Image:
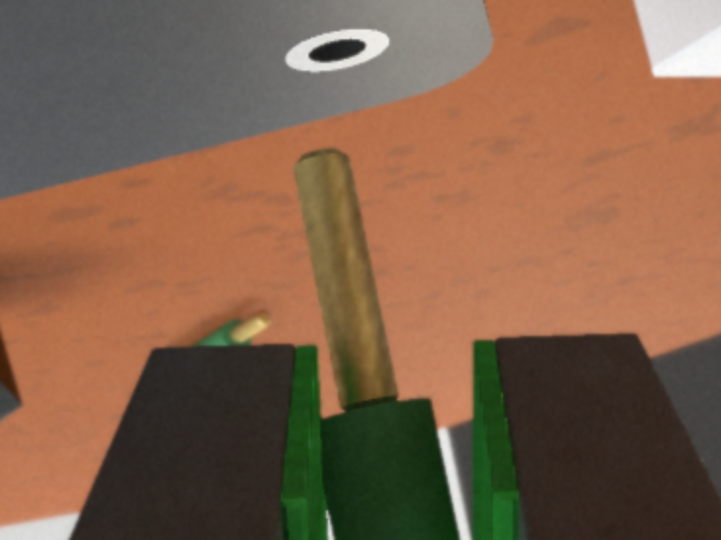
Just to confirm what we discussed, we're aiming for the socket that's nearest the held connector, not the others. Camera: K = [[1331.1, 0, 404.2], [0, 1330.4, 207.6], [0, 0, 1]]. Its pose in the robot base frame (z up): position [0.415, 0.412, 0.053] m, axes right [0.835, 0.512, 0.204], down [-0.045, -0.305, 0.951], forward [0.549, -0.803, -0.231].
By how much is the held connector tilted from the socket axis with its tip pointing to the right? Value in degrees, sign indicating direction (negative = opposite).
0
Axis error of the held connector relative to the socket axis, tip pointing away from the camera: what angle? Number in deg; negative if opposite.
0
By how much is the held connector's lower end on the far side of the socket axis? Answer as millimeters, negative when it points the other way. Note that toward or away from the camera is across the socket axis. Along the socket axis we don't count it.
-2.5
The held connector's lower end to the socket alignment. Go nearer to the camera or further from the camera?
Further
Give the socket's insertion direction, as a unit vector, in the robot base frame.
[0.00, 0.00, -1.00]
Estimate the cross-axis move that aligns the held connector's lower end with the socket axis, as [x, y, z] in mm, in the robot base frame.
[3.6, -0.7, 0.0]
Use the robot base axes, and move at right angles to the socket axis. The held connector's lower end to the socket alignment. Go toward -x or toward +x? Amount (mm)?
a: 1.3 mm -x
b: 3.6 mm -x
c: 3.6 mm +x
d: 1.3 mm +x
c
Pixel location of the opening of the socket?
x=337, y=50
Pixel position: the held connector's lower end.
x=319, y=154
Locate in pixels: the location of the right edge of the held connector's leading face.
x=339, y=150
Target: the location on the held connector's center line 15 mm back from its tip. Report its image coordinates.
x=362, y=367
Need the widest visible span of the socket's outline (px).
60 px
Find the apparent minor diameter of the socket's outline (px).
21 px
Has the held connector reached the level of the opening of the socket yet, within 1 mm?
No
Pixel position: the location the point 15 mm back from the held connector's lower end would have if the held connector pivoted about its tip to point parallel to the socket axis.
x=362, y=366
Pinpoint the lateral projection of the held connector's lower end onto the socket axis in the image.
x=359, y=156
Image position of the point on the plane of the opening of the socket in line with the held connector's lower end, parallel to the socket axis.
x=297, y=45
